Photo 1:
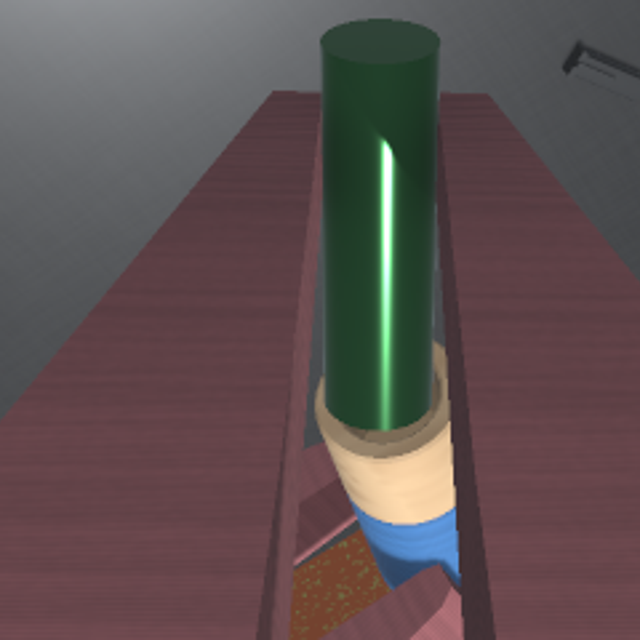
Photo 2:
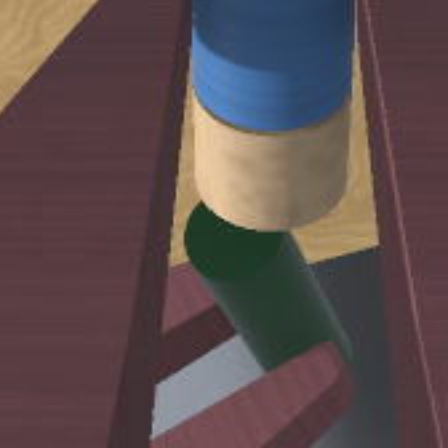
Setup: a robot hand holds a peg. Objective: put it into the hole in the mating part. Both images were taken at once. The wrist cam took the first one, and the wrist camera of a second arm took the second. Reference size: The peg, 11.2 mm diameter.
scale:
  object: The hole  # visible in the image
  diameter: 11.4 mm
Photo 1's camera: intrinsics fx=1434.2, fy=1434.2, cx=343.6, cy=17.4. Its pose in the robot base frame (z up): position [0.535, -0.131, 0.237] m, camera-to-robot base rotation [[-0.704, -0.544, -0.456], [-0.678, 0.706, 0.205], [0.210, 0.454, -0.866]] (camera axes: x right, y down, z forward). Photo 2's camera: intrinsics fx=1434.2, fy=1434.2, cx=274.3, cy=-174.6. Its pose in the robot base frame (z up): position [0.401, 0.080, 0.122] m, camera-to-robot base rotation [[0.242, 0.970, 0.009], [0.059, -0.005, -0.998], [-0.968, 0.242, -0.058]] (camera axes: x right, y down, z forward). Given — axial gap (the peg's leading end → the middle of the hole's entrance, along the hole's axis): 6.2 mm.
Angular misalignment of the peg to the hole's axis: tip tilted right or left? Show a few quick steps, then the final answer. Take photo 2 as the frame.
Tip at x=233, y=231
30 mm back along its center line: x=293, y=333
If it were straight, that would be at x=233, y=415
The difference has a component of 59.8 px right
At about 8.21 px/mm, that's 59.8 / 8.21 = 7.3 mm
Its tail end leans asin(7.3 / 30) = 14° that way, so its tip points left
=> left

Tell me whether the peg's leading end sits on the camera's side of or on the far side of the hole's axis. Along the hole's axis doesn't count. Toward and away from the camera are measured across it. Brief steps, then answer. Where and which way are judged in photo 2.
Photo 2: tip at x=233, y=231, hole at x=271, y=177
Photo 1: tip at x=377, y=396, hole at x=387, y=393
Let g be the gap along the axis, d the offset away from photo 2's camera, and s the offset to the right in photo 2
s ≈ -4.1 mm
In photo 2 it looks 5.8 mm out along the axis: 0.73 g - 0.69 d - 0.01 s = 5.8
In photo 1 it looks -1.1 mm across the axis (right is positive): 0.99 d - 0.16 s = -1.1
Solving: g = 6.2 mm, d = -1.8 mm
=> camera's side

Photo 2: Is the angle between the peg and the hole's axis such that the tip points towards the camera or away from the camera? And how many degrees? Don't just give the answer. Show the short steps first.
Tip at x=233, y=231
30 mm back along its center line: x=293, y=333
If it were straight, that would be at x=233, y=415
The difference has a component of 67.2 px away from the camera
At about 6.79 px/mm, that's 67.2 / 6.79 = 9.9 mm
Its tail end leans asin(9.9 / 30) = 19° that way, so its tip points towards the camera
=> towards, 19°
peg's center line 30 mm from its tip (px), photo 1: x=379, y=133
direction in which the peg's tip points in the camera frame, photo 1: [0.00, 0.93, 0.36]
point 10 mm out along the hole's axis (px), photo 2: x=270, y=244
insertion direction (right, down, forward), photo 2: [0.01, -0.87, -0.50]
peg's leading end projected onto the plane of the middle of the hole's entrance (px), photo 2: x=233, y=189
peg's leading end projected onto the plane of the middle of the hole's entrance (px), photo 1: x=389, y=429

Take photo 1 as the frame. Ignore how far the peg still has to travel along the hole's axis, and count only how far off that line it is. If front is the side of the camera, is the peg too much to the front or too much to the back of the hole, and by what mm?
Too much to the front, 4.3 mm.

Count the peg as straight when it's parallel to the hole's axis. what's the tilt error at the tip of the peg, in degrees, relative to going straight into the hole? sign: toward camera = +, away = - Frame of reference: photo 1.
+18°
